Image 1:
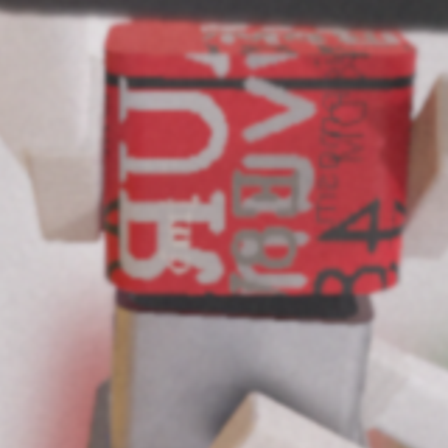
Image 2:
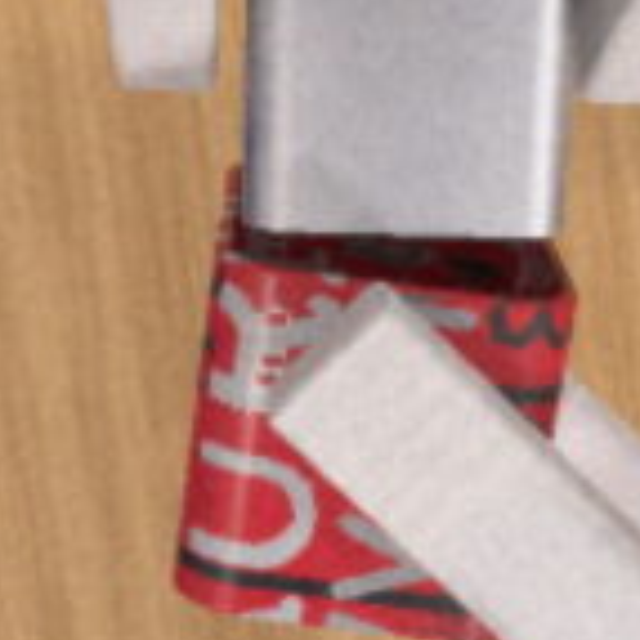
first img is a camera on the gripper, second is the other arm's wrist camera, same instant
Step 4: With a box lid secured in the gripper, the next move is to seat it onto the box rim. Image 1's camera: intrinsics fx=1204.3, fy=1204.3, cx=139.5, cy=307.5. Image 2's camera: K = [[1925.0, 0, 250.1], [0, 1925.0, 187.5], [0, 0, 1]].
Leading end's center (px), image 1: (246, 256)
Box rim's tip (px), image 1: (242, 276)
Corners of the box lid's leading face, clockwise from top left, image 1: (111, 224), (369, 225), (407, 295), (101, 293)
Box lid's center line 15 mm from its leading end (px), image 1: (250, 135)
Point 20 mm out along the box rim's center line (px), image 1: (255, 119)
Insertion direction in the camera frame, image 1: [-0.04, 0.89, 0.45]
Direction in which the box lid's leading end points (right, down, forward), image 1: [0.00, 0.93, 0.36]
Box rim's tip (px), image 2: (390, 190)
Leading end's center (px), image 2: (390, 224)
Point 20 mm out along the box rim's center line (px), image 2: (379, 433)
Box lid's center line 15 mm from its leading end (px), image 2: (363, 402)
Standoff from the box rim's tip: 3 mm
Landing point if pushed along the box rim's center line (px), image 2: (391, 191)
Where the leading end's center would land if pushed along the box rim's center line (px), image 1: (244, 276)
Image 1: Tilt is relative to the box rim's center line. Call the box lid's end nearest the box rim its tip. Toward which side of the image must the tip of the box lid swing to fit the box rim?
Left
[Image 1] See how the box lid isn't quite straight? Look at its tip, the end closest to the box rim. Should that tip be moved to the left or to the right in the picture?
Left
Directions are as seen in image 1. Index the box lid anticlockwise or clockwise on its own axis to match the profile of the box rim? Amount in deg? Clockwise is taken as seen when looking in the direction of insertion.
1° clockwise
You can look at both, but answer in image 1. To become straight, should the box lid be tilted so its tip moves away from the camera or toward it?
It should be tilted so its tip moves away from the camera.
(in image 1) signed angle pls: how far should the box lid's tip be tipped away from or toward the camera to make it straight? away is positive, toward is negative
+6°
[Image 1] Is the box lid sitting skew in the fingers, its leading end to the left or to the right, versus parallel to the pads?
Right
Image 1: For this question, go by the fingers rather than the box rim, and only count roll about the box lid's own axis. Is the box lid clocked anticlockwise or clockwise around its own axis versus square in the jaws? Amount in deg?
0°
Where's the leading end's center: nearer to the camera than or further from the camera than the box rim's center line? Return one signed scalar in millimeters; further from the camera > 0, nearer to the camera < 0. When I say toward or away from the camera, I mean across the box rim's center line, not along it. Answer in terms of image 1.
0
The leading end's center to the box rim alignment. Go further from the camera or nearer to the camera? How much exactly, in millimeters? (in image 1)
0 mm
